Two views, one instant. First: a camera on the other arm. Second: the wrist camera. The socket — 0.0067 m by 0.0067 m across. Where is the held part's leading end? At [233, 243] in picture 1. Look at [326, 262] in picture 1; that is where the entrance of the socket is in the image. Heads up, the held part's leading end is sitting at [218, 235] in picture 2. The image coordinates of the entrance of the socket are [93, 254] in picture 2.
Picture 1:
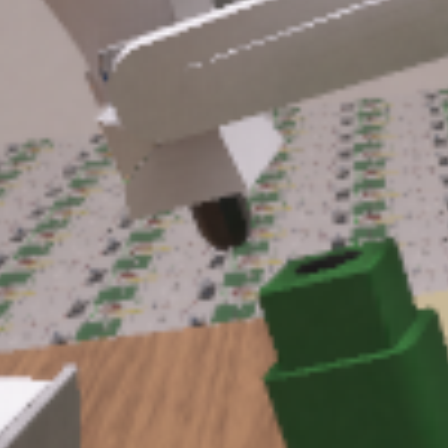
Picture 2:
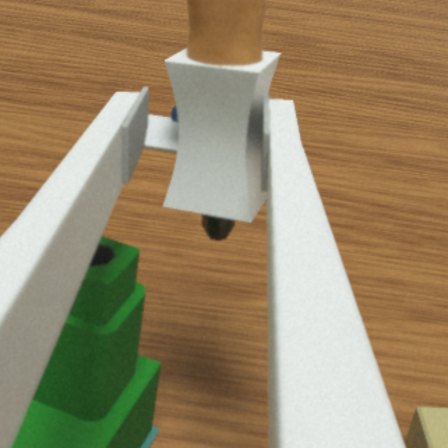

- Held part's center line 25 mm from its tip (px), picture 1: [152, 35]
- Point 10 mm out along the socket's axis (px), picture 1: [298, 170]
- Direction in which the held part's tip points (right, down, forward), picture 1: [0.29, 0.87, 0.41]
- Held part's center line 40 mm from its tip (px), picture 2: [225, 28]
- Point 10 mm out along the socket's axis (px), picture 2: [98, 204]
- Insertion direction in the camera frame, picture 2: [-0.16, 0.92, 0.35]
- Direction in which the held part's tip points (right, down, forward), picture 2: [-0.04, 0.95, 0.31]
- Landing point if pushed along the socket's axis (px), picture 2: [217, 240]
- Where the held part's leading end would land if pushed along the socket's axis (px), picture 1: [236, 252]
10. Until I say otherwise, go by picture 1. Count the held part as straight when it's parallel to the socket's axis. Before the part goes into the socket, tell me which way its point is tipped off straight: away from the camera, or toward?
Away
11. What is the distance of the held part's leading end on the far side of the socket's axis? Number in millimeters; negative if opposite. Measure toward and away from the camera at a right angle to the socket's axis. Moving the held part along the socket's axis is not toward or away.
22
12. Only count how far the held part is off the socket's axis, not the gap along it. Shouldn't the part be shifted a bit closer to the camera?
Yes
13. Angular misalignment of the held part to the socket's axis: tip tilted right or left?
Right
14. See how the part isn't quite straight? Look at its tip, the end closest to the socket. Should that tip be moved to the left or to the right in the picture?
Left
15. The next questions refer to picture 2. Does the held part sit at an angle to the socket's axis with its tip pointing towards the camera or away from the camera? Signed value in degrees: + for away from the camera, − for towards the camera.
-3
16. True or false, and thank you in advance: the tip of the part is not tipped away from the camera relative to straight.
True
